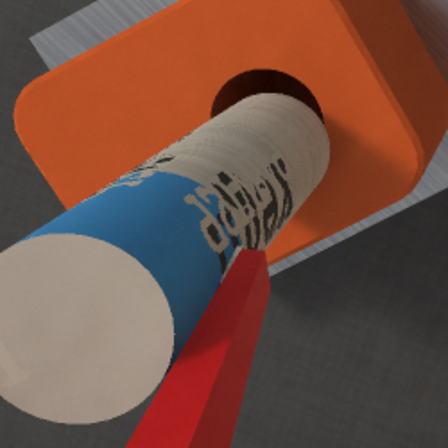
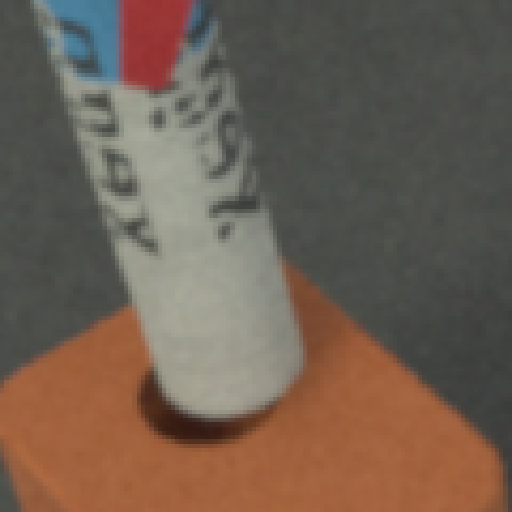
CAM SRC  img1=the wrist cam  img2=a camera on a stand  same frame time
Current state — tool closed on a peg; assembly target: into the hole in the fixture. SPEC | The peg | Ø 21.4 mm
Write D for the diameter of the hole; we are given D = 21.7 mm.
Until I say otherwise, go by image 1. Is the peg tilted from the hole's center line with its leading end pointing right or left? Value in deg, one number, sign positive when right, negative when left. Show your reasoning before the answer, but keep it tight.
Leading end at (272, 149)
50 mm back along its center line: (187, 225)
If it were straight, that would be at (167, 243)
The difference has a component of 20.7 px right
At about 7.05 px/mm, that's 20.7 / 7.05 = 2.9 mm
Its rear end leans asin(2.9 / 50) = 3° that way, so its leading end points left
Answer: -3
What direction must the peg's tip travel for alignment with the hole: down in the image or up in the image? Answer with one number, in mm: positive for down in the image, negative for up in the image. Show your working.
Leading end at (272, 149), hole at (267, 124)
Gap along the axis ≈ 3.3 mm
Pushed straight in, it lands at (277, 144)
Its miss has a component of 20.1 px down in the image
Scale that way ≈ 5.08 px/mm
Offset = 20.1 / 5.08 = 4.0 mm
Answer: -4.0
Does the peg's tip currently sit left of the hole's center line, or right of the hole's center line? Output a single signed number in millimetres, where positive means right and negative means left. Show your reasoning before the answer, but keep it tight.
Leading end at (272, 149), hole at (267, 124)
Gap along the axis ≈ 3.3 mm
Pushed straight in, it lands at (277, 144)
Its miss has a component of 8.5 px right
Scale that way ≈ 5.25 px/mm
Offset = 8.5 / 5.25 = 1.6 mm
Answer: 1.6
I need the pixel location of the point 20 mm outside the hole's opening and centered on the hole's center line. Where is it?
(232, 153)
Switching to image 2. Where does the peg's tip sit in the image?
(231, 363)
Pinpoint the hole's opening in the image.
(210, 391)
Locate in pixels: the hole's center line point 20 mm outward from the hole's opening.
(188, 298)
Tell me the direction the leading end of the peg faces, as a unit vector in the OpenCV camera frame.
[0.08, 0.68, 0.73]
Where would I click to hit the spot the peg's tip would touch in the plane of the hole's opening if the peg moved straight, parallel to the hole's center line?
(235, 378)
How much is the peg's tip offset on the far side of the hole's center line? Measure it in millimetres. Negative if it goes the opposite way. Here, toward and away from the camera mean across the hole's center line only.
1.5
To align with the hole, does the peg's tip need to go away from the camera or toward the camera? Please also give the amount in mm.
1.5 mm toward
